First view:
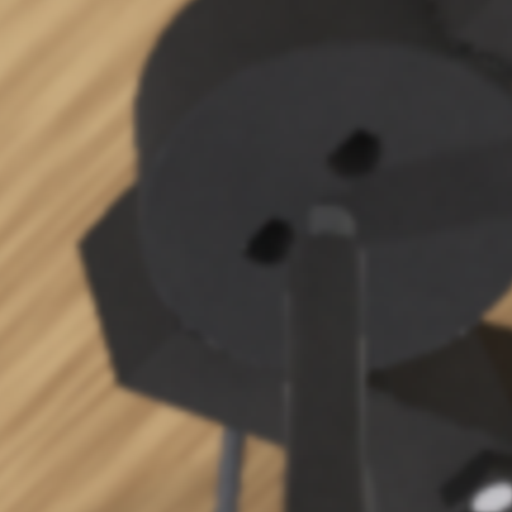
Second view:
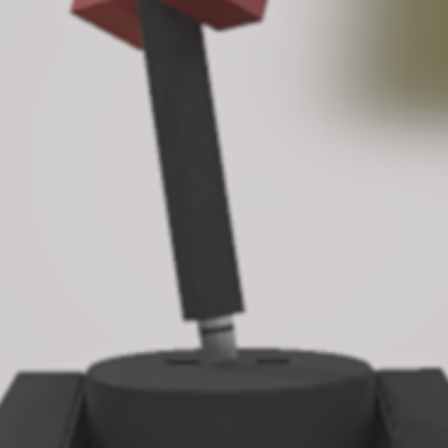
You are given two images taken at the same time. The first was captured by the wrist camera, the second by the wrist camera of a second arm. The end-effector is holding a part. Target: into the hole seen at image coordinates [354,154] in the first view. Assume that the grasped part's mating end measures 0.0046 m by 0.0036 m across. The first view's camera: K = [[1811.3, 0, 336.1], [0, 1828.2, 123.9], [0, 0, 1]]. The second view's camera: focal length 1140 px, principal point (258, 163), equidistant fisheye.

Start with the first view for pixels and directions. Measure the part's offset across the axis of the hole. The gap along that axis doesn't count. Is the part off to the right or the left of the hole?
It's off to the left.

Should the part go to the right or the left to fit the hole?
It should go to the right.

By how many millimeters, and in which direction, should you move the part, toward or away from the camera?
6.1 mm toward the camera

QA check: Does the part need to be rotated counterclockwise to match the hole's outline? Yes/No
No

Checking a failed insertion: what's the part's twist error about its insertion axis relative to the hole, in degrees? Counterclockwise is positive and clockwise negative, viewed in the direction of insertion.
43°

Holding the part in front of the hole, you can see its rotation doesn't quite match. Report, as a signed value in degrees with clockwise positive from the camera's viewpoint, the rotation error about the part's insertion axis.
-43 degrees

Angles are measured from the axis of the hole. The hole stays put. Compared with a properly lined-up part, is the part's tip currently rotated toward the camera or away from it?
The tip is rotated 3° toward the camera.

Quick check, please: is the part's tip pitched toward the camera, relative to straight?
Yes

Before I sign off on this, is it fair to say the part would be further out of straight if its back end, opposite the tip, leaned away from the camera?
Yes

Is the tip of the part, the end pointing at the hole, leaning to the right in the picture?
Yes
